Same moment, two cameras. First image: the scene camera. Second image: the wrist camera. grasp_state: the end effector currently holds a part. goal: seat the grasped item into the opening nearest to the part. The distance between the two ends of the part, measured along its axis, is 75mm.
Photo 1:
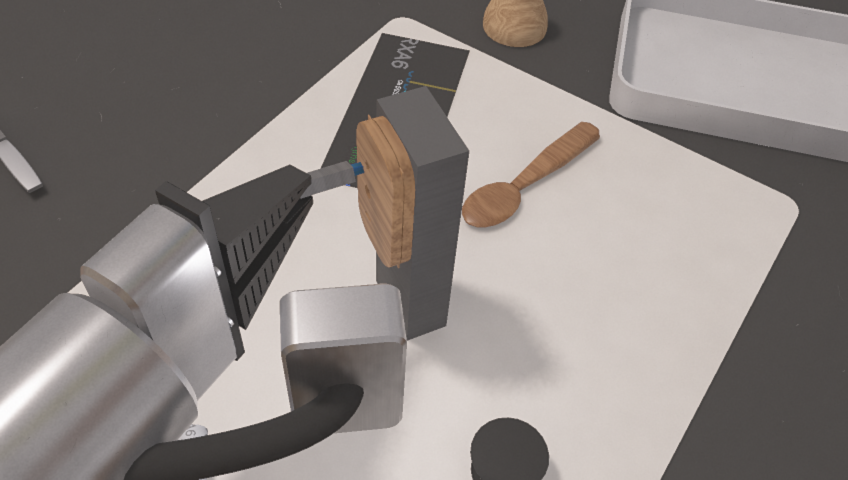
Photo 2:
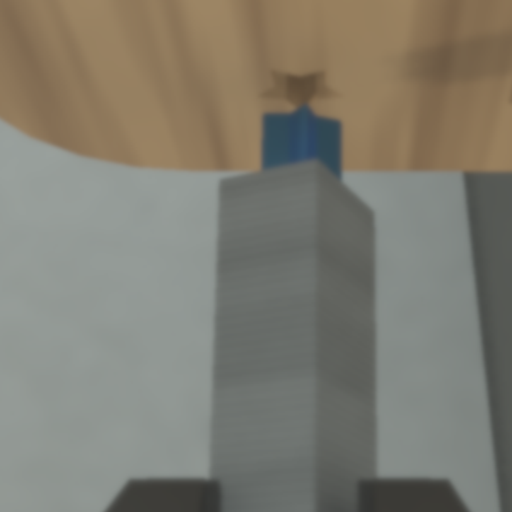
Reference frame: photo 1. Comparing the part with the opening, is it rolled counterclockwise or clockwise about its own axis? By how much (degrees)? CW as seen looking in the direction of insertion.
counterclockwise, 25.0°
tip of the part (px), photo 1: (362, 167)
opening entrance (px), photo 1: (367, 166)
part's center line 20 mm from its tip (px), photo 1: (318, 181)
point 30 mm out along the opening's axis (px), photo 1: (301, 186)
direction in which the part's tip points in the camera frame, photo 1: [0.91, -0.30, 0.29]
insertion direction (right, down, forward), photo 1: [0.91, -0.30, 0.29]
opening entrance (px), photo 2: (300, 89)
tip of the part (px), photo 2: (300, 122)
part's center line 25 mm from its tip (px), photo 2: (295, 506)
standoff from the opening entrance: 2.4 mm
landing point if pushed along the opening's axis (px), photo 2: (300, 88)
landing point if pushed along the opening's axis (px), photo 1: (367, 166)
